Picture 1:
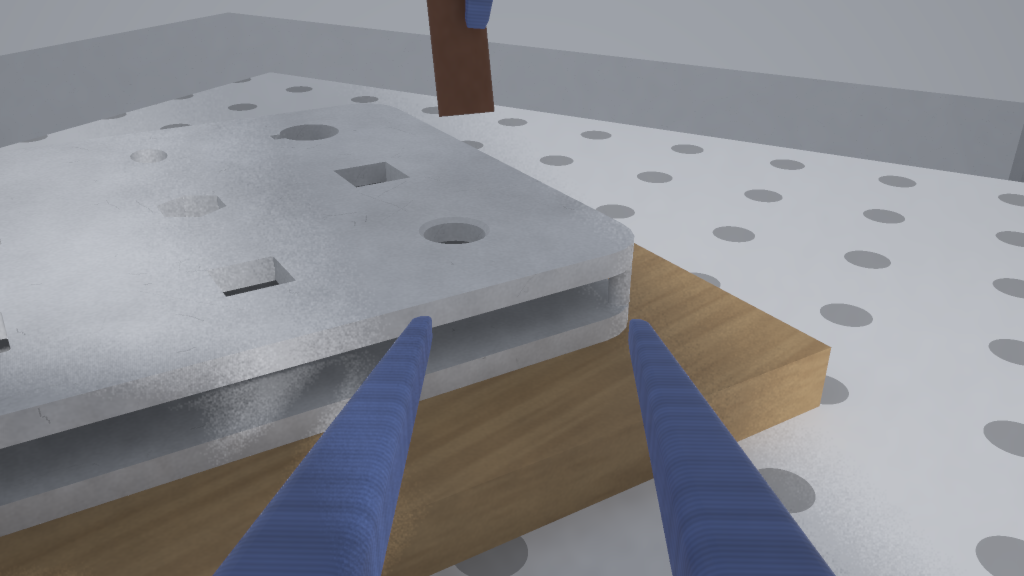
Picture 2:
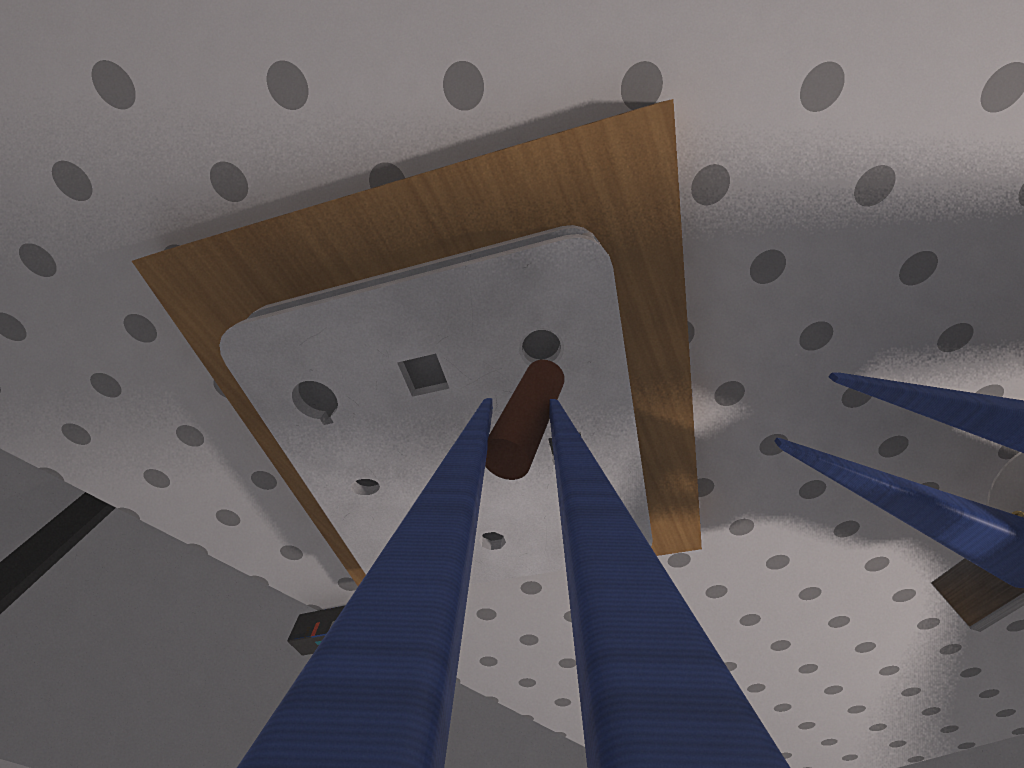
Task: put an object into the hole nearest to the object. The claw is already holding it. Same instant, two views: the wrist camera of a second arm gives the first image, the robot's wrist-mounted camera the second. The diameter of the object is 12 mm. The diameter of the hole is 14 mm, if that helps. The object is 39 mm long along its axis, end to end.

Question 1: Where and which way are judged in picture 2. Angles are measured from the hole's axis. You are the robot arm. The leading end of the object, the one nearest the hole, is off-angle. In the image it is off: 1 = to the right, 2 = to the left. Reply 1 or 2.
1
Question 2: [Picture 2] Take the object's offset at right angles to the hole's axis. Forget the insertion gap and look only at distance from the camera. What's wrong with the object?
Too close to the camera.
